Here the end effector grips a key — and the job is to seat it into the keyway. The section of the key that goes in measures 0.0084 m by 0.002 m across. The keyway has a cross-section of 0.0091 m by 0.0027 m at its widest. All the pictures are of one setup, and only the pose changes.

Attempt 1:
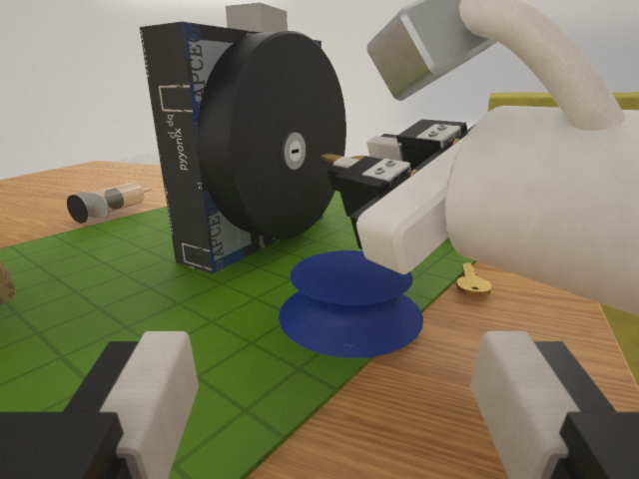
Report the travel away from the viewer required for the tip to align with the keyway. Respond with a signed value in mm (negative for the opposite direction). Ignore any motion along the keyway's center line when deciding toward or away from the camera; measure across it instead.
1.8
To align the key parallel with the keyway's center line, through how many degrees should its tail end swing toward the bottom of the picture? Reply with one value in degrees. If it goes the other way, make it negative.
-3.6
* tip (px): (322, 156)

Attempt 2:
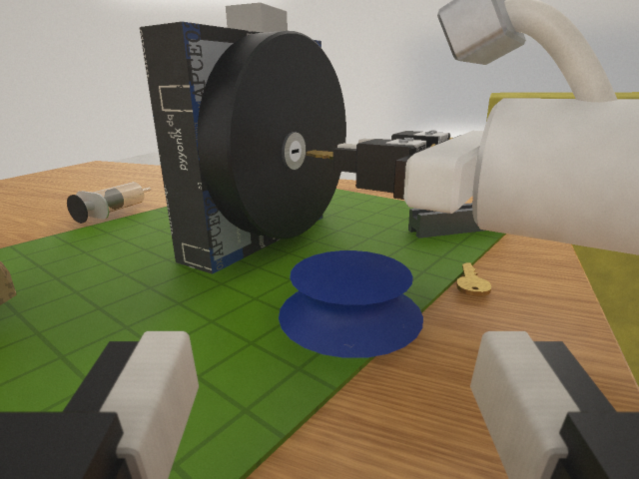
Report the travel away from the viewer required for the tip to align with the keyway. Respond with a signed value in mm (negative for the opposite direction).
1.2
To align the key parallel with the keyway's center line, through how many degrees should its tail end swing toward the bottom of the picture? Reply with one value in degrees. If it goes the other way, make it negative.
0.0
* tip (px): (306, 153)

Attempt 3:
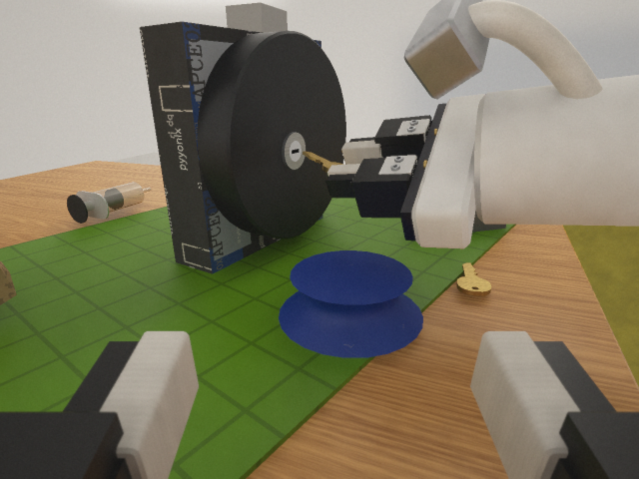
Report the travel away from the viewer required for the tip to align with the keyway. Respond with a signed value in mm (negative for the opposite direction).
2.7
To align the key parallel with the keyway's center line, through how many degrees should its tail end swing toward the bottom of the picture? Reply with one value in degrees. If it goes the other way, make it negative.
-15.1
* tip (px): (303, 152)

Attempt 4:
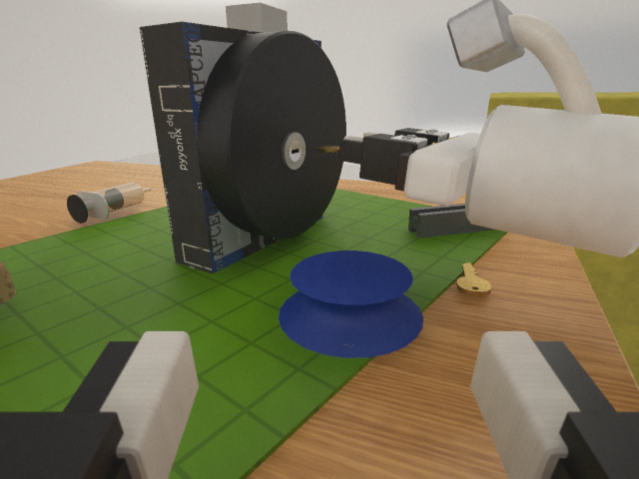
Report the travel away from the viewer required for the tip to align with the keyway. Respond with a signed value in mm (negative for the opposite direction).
-21.8
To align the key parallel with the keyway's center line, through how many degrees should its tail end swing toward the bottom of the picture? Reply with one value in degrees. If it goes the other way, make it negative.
3.4
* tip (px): (318, 149)

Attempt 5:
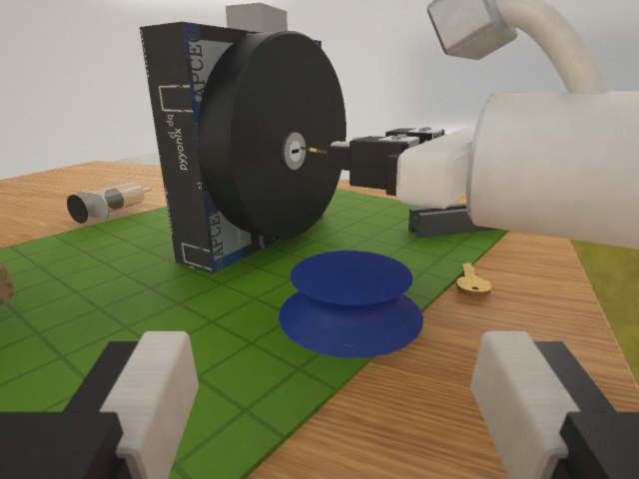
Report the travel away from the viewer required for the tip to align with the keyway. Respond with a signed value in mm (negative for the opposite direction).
4.4
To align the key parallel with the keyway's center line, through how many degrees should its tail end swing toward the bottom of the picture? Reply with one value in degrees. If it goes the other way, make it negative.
-4.1
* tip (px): (300, 147)

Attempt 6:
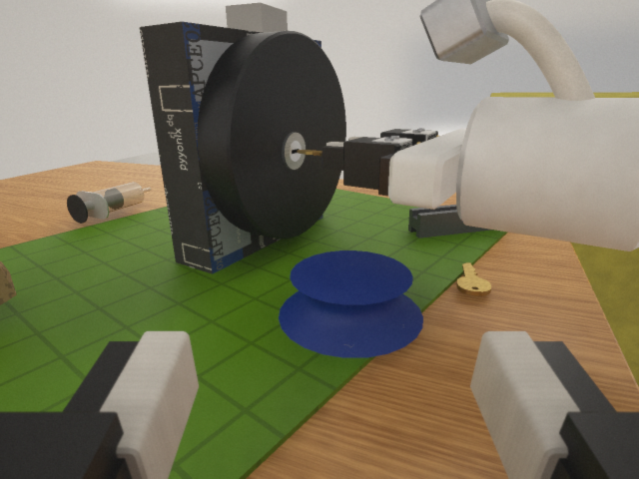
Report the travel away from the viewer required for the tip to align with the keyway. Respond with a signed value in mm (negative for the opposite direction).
0.0
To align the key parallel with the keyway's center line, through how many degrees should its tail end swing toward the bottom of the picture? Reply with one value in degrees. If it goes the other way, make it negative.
0.0
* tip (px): (297, 151)

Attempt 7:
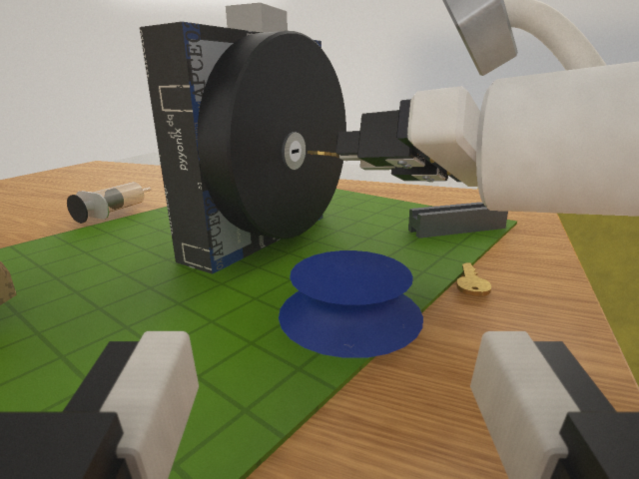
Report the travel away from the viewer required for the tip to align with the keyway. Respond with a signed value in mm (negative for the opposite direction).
-1.7
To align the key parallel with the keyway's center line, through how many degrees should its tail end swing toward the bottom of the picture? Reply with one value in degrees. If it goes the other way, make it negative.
0.0
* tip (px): (308, 152)

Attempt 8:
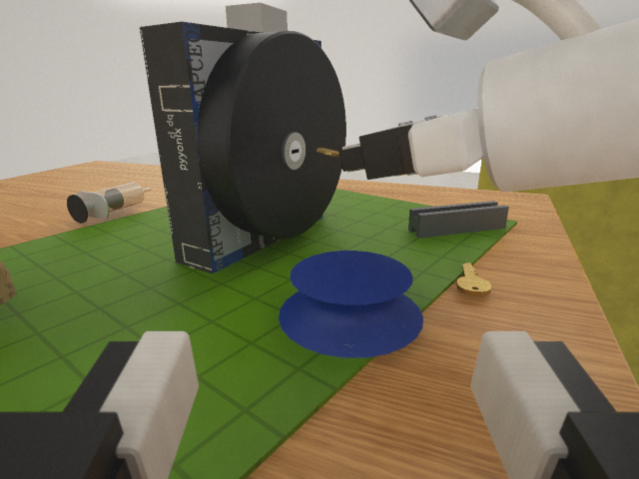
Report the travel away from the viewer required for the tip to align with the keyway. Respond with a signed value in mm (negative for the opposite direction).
-10.4
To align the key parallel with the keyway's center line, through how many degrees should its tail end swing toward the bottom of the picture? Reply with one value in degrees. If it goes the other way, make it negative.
-6.5
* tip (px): (317, 149)
